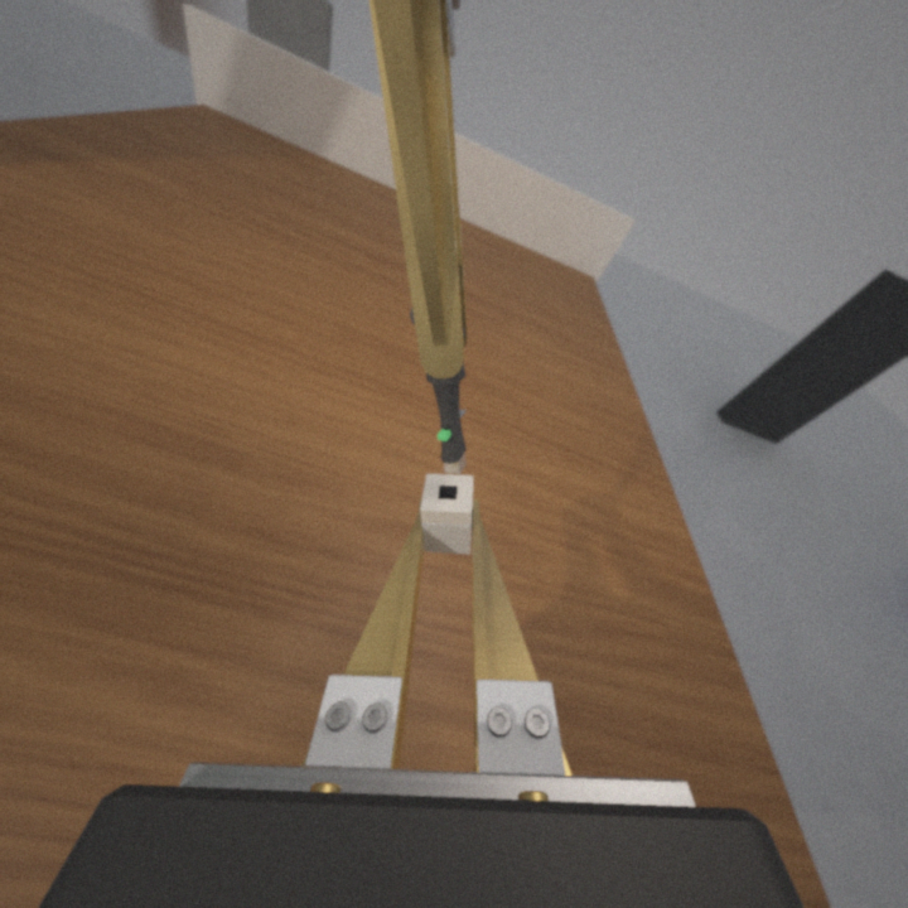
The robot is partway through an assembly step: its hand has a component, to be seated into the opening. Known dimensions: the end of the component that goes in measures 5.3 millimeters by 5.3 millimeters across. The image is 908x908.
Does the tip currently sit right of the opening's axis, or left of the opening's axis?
right

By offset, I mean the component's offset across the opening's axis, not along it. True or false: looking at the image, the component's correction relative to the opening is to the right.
False
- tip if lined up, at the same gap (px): (447, 470)

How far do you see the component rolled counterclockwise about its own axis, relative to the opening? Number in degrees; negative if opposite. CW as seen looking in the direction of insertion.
-17

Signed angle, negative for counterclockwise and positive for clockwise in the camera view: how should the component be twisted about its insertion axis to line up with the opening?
-17°

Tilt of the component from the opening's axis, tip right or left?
right
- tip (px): (455, 468)
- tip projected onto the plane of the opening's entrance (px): (455, 490)
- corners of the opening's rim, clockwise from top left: (439, 485), (457, 486), (456, 499), (438, 498)
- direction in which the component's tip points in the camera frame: [0.09, 0.84, 0.53]

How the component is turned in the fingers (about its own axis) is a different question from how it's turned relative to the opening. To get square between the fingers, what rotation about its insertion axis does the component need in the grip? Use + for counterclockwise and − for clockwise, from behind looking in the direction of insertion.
17°

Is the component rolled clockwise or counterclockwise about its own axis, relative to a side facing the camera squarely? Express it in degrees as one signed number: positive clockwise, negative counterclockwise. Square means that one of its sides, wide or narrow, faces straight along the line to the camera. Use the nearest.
24
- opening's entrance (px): (448, 492)
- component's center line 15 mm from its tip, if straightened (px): (455, 431)

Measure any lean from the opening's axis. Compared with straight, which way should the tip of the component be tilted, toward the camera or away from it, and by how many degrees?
Away from the camera, 10°

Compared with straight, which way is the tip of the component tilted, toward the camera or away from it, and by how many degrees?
Toward the camera, 10°
